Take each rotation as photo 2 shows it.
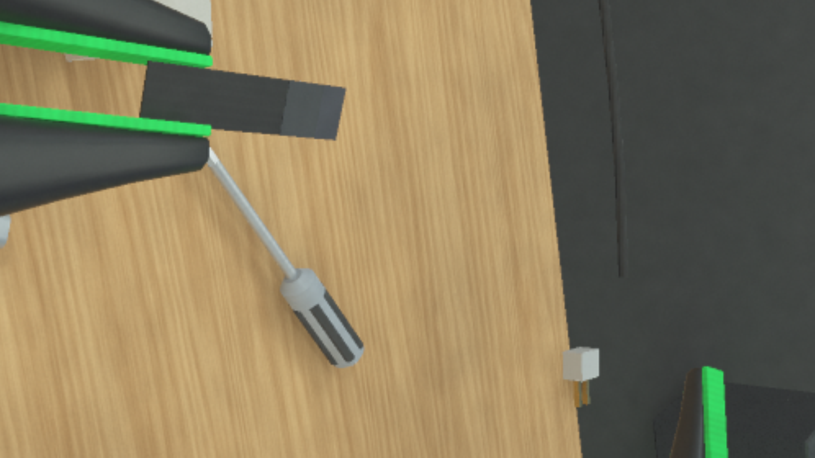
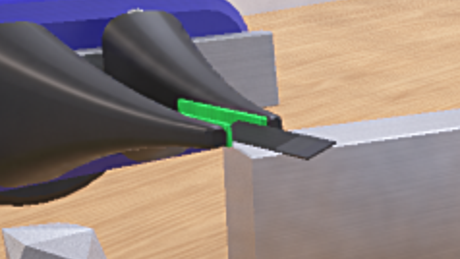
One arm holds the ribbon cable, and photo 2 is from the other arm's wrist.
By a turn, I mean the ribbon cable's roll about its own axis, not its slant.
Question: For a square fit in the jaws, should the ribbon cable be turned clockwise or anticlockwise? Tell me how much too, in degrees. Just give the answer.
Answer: 15° clockwise
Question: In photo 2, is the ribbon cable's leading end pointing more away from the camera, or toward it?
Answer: toward
